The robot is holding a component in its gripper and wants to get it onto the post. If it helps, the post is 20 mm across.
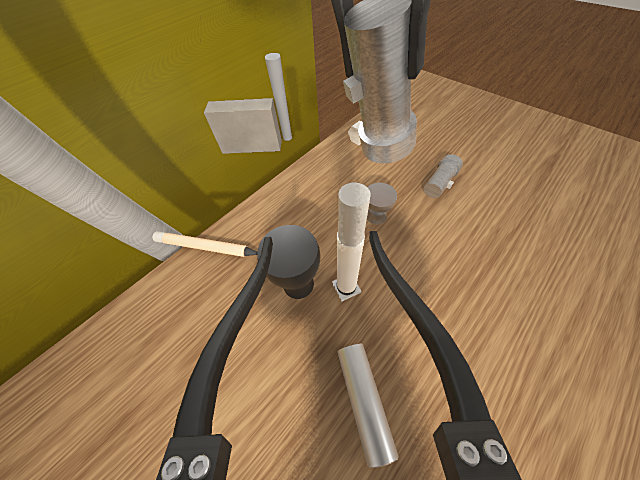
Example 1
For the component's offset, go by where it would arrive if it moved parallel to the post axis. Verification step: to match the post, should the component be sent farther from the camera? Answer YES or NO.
NO

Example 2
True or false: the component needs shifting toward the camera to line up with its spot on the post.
True

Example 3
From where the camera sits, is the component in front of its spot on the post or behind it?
behind

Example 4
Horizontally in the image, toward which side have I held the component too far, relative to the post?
The right.

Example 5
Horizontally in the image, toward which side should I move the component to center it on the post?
The left.

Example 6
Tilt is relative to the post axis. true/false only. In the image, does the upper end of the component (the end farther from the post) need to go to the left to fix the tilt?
false

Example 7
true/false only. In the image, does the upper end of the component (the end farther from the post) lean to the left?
true

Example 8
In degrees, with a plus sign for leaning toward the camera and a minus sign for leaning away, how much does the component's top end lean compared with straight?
+6°
